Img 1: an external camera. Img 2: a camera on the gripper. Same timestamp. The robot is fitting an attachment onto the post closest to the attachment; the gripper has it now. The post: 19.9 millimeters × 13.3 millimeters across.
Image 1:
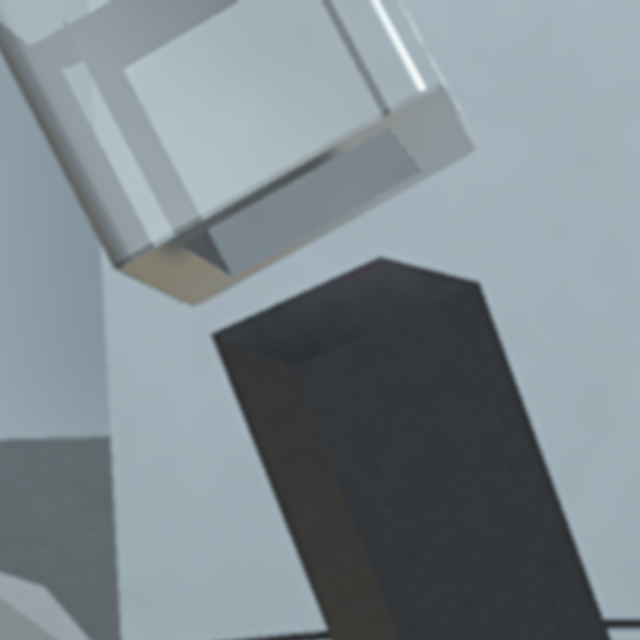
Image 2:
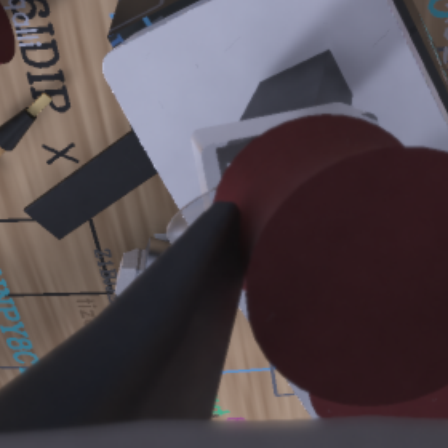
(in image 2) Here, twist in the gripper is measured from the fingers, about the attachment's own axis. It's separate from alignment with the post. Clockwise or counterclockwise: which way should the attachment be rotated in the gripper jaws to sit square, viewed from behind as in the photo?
Clockwise
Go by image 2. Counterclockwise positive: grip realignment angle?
-10°
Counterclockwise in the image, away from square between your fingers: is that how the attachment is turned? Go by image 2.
Yes
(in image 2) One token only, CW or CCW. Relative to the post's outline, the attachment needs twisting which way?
CCW
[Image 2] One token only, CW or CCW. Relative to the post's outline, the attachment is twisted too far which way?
CW
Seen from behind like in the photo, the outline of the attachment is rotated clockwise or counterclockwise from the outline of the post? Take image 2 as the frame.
clockwise
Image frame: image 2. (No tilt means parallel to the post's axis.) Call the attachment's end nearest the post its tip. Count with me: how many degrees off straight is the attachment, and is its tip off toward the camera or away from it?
16 degrees, away from the camera.
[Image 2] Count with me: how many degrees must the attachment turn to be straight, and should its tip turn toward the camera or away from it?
16 degrees, toward the camera.
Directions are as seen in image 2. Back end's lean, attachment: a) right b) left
a
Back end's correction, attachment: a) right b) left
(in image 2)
b
